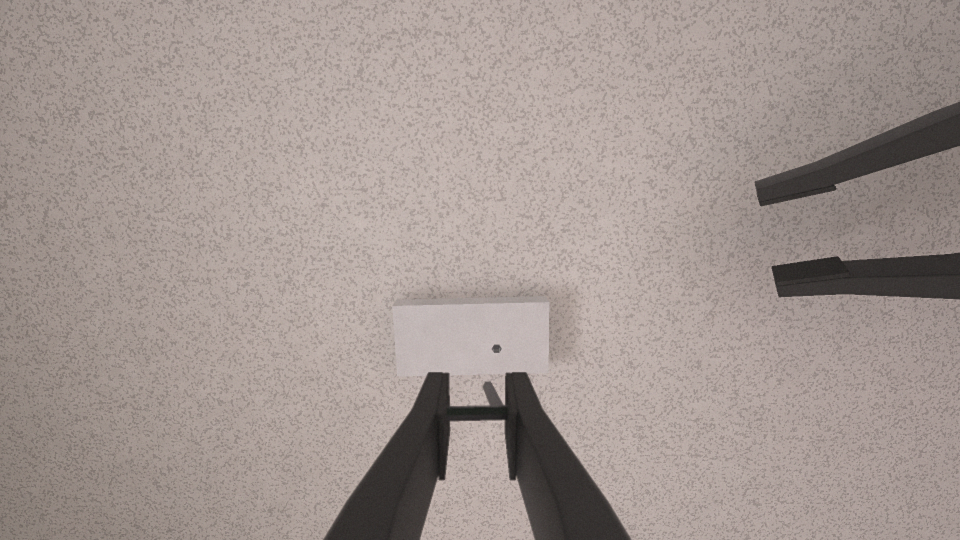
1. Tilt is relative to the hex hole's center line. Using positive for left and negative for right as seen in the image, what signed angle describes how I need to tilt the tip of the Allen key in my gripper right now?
-4.6°

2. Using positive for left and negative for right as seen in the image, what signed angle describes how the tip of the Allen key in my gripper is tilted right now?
4.6°

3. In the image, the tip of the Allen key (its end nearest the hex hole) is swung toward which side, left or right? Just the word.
left

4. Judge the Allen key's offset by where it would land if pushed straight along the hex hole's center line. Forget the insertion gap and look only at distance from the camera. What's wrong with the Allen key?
Too close to the camera.

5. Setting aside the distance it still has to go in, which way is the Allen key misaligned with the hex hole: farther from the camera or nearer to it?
Nearer

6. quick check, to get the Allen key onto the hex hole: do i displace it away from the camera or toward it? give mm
away from the camera, 2.9 mm

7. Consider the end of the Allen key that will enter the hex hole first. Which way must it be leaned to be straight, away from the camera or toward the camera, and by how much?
Toward the camera, 17.7°

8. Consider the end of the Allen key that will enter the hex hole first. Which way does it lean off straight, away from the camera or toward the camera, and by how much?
Away from the camera, 17.7°

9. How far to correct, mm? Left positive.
-5.1 mm

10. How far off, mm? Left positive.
5.1 mm

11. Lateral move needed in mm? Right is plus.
5.1 mm
